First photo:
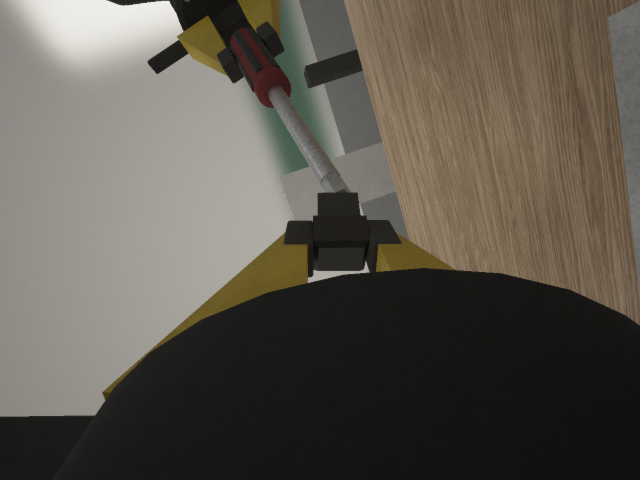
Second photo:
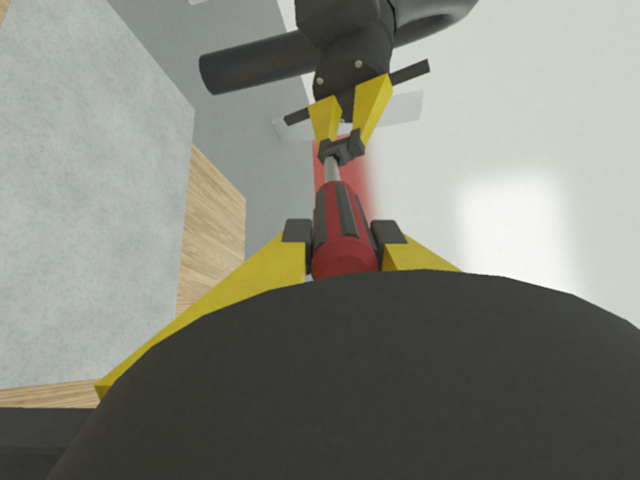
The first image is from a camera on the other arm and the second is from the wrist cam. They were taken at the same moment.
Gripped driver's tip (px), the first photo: (341,197)
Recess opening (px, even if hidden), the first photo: (336,204)
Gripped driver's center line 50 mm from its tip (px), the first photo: (295,124)
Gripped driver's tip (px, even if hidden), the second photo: (330,162)
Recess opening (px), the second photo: (334,159)
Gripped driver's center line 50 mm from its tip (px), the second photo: (332,181)
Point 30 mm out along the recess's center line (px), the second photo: (319,176)
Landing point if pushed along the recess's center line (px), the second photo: (331,160)
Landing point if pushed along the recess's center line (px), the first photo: (342,204)

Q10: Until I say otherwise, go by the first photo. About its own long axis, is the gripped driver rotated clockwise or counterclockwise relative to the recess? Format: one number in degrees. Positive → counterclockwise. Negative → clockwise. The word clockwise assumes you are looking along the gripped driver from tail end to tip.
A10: -9

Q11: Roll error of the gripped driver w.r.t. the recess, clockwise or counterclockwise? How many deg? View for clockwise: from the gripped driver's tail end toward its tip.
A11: Clockwise, 9 degrees

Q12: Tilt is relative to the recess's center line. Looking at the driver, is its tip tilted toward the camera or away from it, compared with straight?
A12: away

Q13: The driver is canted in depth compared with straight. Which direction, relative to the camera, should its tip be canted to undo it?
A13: Toward the camera

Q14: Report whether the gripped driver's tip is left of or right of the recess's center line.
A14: Right

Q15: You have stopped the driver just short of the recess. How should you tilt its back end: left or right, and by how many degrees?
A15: Right, 21°

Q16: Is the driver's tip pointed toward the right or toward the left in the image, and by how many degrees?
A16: Toward the right, 21°
